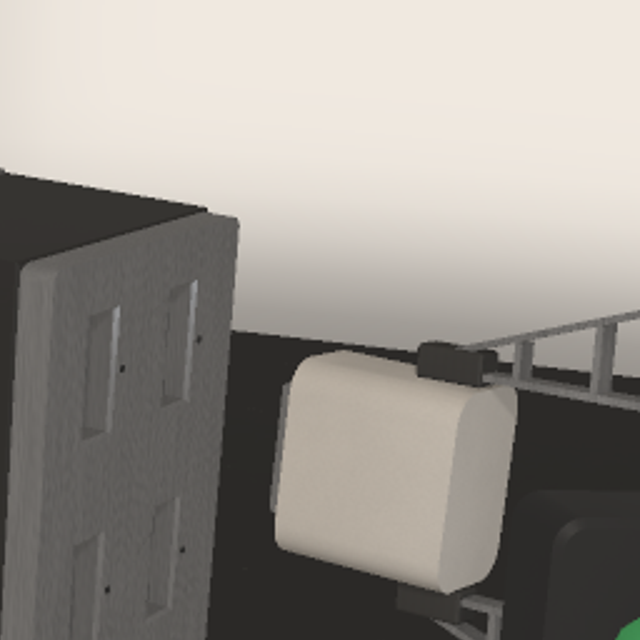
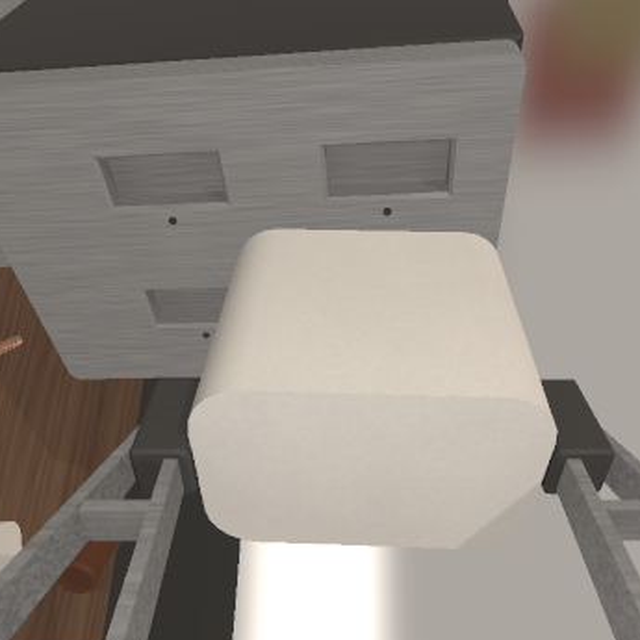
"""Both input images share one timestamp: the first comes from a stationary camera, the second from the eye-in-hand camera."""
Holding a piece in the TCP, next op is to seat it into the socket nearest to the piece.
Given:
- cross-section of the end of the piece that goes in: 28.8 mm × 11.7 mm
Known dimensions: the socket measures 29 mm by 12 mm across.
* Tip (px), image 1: [289, 443]
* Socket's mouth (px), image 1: [100, 376]
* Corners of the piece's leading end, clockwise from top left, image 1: [283, 385], [309, 379], [295, 500], [269, 507]
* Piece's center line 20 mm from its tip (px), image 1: [369, 462]
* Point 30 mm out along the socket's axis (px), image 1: [216, 401]
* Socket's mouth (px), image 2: [387, 172]
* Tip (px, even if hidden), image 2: [365, 288]
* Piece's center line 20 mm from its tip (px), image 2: [366, 355]
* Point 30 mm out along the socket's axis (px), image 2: [389, 242]
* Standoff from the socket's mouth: 50.3 mm
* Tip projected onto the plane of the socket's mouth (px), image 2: [367, 158]
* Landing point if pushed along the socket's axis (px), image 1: [91, 399]
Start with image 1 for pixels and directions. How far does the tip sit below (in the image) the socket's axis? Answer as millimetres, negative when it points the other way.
5.5
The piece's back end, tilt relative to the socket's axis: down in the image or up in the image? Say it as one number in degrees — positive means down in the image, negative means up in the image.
1
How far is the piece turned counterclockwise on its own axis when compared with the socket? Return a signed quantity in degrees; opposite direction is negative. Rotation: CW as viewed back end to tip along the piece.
-4
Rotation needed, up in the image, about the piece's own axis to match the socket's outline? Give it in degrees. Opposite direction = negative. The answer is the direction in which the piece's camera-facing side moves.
-4
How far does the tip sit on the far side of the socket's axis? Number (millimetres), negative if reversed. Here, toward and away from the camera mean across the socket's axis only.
-2.0
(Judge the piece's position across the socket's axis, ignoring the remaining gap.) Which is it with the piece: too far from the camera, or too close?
Too close to the camera, 2.0 mm.
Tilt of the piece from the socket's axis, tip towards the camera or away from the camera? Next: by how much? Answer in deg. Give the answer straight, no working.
6° away
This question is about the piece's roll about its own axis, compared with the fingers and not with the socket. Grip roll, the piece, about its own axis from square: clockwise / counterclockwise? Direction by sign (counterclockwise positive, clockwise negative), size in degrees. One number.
0
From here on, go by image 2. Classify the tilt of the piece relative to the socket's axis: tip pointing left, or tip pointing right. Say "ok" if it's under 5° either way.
ok
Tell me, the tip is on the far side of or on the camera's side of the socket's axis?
Camera's side
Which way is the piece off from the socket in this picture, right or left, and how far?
Left, 4.6 mm
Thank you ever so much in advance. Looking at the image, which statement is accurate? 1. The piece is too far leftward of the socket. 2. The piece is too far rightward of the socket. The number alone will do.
1
